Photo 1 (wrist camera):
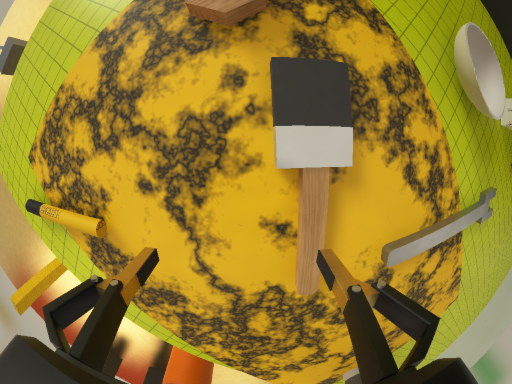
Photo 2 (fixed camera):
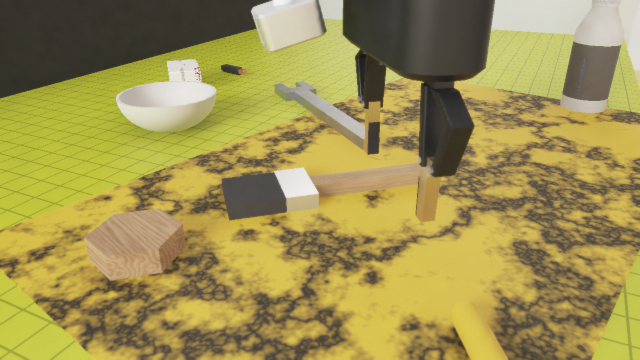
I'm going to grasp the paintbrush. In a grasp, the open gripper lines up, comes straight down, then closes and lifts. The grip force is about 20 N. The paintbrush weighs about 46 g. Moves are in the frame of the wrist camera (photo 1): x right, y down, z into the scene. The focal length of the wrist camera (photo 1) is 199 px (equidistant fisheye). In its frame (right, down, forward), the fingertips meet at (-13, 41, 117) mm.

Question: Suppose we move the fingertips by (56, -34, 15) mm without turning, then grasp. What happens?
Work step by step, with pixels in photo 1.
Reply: Open fingertips: (243, 203) and (378, 201)
Their height above the table: 8 mm
Way in: clear.
The fingers overlap it by 4 mm from their tips.
Width at the pads: 18 mm
Once gripped, the pads press on it about 5° from head-on.
Weight: about 46 g
Center of mass: (313, 163), 27 mm horizontally from the middle of where it's gripped
The pads can hold that.
Answer: It's held firmly, and lifts cleanly.

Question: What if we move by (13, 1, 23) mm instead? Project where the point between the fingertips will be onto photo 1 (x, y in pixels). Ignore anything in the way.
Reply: (256, 249)

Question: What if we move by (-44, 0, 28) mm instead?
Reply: (183, 244)
